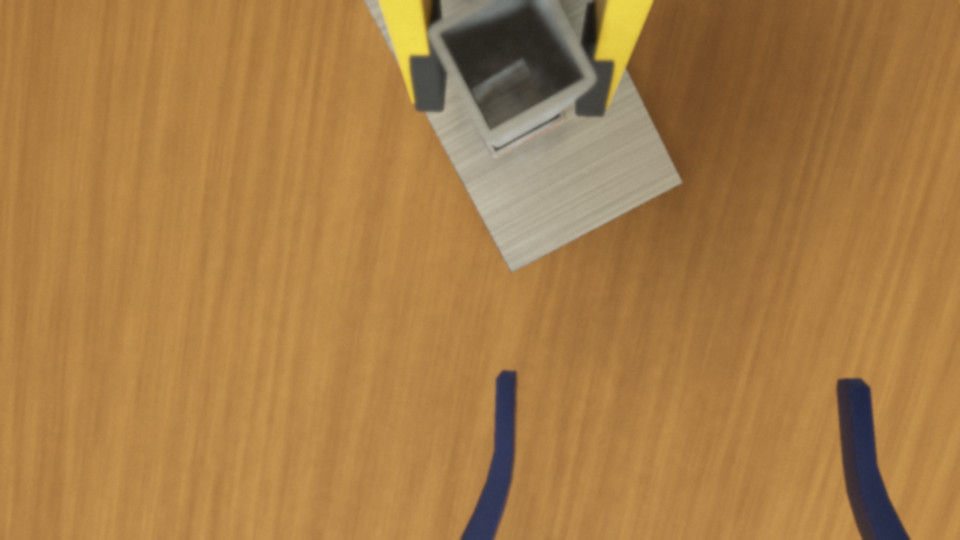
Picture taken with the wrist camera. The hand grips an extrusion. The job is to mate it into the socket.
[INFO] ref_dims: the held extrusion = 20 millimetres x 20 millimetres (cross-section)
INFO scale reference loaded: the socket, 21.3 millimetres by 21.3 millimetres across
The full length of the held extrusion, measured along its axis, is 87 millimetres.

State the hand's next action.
It's lined up and straight, so slide it straight in.
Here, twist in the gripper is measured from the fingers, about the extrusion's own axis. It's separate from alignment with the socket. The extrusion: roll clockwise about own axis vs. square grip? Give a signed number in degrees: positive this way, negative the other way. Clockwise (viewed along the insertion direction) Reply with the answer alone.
-30
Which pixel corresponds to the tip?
(510, 99)
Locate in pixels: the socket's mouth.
(510, 101)
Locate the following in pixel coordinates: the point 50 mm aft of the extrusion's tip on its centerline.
(510, 81)
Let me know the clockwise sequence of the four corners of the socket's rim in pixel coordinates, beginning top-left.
(460, 86), (526, 49), (560, 116), (495, 152)
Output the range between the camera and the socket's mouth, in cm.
20.5 cm
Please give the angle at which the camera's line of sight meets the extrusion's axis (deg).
4°
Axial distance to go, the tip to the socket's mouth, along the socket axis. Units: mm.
Unclear from nearly end-on: about 0 to 11 mm. A side view would help.
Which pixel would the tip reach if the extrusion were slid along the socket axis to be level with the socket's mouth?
(510, 101)
